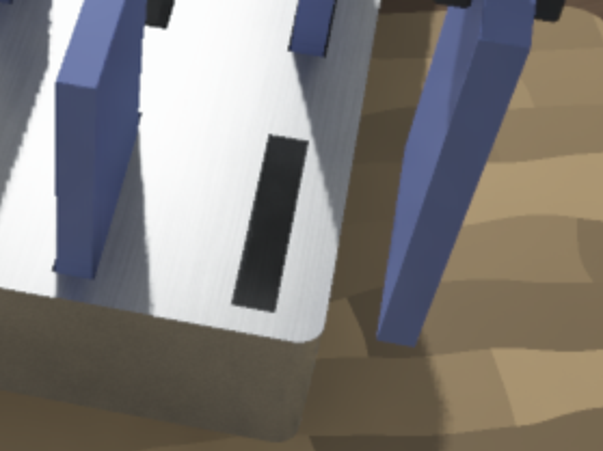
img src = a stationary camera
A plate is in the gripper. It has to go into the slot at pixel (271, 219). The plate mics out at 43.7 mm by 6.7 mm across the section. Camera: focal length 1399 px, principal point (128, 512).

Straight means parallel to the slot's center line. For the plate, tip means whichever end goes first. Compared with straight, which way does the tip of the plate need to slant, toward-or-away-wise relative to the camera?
Toward the camera
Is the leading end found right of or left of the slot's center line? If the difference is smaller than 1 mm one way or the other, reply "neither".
right
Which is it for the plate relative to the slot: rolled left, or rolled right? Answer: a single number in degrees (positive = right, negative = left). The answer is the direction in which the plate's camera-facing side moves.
+0.4
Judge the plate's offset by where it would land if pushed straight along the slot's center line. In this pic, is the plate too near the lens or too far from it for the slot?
Too near
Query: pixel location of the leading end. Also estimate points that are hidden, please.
(409, 244)
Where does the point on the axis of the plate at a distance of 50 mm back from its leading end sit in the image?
(478, 41)
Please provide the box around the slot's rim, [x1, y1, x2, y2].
[230, 133, 309, 313]
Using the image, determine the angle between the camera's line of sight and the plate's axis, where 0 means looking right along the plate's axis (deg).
38.6 degrees
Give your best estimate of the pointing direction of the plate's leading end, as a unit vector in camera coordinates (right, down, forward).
[-0.03, 0.43, 0.90]
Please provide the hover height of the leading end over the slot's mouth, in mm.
4.4 mm
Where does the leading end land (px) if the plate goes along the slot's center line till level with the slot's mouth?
(404, 261)
